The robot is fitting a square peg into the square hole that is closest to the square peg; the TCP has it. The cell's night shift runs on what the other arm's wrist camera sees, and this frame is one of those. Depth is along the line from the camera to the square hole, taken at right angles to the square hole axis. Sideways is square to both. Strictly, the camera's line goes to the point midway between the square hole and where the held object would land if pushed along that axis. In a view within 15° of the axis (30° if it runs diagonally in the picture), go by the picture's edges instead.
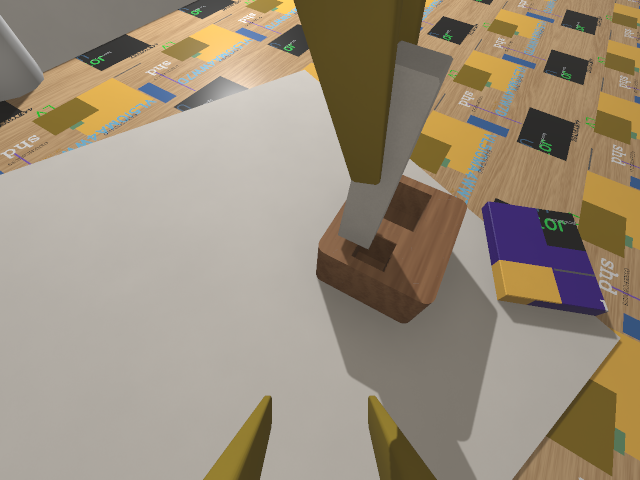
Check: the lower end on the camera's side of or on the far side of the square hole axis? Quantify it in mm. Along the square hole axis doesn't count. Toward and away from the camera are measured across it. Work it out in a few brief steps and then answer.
Lower end at x=358, y=231, square hole at x=374, y=249
Gap along the axis ≈ 3.1 mm
Pushed straight in, it lands at x=358, y=233
Its miss has a component of 9.3 px away from the camera
Scale that way ≈ 1.28 px/mm
Offset = 9.3 / 1.28 = 7.3 mm
Answer: far side, 7.3 mm
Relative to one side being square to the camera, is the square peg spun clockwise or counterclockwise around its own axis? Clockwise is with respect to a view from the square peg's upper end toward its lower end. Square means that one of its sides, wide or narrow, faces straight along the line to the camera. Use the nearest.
clockwise
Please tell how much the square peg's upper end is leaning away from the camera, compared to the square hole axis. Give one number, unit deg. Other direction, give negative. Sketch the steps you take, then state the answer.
If it were straight, the square peg would be seen about 34° from end-on
It's seen about 38° from end-on
Its upper end leans 38 - 34 = 4° away from the camera, so its lower end points towards the camera
Answer: 4
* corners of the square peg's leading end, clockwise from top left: x=351, y=215, x=377, y=227, x=366, y=248, x=339, y=235
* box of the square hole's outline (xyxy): [351, 229, 396, 271]
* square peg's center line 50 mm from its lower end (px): x=378, y=175
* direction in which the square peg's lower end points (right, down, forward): [-0.09, 0.55, 0.83]
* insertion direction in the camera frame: [-0.05, 0.51, 0.86]
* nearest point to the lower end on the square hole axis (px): x=375, y=247
